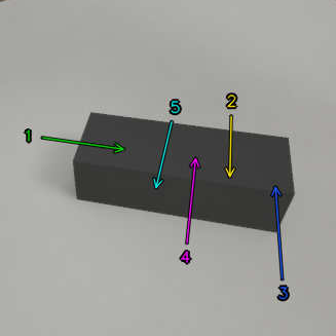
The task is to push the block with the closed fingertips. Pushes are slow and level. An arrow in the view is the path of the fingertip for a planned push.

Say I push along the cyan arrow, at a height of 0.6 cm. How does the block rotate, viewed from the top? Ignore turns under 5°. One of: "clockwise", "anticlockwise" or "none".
anticlockwise
